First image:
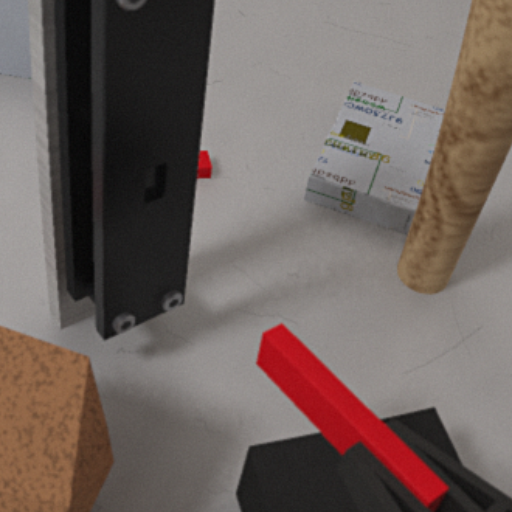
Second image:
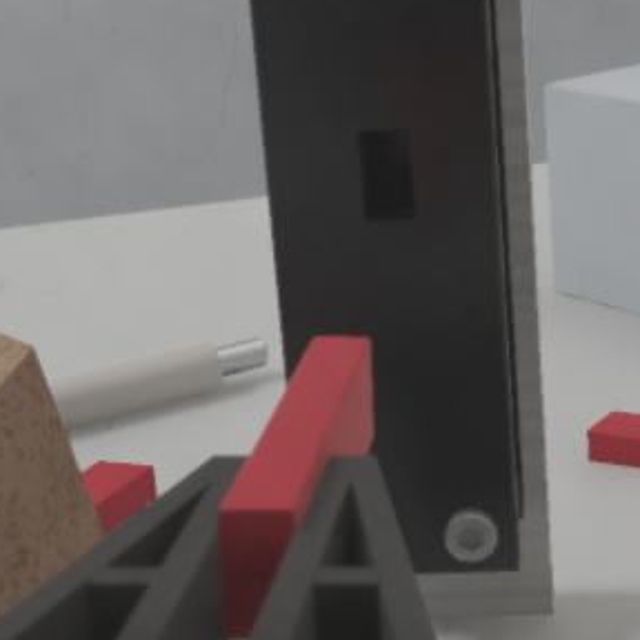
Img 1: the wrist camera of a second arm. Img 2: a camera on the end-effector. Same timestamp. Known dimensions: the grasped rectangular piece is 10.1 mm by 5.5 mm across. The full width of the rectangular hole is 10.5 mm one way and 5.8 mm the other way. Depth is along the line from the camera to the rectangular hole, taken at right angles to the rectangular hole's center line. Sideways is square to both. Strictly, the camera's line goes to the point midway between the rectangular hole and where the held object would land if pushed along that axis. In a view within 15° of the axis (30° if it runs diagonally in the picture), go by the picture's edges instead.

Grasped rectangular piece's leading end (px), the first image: x=269, y=343
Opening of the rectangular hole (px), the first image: x=155, y=183
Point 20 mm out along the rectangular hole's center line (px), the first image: x=206, y=236
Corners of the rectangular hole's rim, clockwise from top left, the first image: x=145, y=170, x=167, y=161, x=164, y=196, x=144, y=204
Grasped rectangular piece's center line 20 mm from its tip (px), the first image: x=332, y=408
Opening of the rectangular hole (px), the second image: x=386, y=175
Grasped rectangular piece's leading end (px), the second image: x=342, y=388
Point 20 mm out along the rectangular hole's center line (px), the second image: x=368, y=219
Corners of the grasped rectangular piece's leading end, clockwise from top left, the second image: x=312, y=337, x=370, y=337, x=373, y=440, x=315, y=440
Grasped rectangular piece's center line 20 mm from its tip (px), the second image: x=313, y=454
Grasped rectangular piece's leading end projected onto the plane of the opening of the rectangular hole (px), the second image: x=388, y=260
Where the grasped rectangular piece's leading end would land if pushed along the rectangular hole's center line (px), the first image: x=152, y=216
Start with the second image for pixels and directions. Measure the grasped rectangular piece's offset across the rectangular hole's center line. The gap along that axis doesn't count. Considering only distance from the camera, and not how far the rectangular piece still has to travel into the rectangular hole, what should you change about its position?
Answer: Move it closer to the camera
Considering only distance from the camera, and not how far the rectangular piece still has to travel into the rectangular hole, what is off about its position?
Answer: It is too far from the camera
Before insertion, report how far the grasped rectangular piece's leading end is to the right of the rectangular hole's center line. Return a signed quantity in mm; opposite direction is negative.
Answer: 3.7
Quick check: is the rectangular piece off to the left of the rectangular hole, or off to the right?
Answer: It's off to the right.
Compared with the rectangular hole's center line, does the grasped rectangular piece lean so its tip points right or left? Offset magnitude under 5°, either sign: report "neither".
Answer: neither
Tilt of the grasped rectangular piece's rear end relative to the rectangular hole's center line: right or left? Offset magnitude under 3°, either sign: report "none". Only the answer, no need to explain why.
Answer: none
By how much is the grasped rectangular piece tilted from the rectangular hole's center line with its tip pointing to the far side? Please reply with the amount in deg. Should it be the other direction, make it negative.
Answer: 3
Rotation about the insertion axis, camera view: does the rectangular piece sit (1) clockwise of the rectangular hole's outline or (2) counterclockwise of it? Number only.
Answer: 1
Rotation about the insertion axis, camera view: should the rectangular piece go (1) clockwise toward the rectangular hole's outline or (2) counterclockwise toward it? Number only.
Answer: 2
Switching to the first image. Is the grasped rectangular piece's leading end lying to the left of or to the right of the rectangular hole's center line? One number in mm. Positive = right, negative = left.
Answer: -5.8
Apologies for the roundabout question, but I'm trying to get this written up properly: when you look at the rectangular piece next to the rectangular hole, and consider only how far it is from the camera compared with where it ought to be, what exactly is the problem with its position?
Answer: It's too far from the camera
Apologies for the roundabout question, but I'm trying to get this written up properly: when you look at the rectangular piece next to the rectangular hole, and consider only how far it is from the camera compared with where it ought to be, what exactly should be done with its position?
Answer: Move it closer to the camera
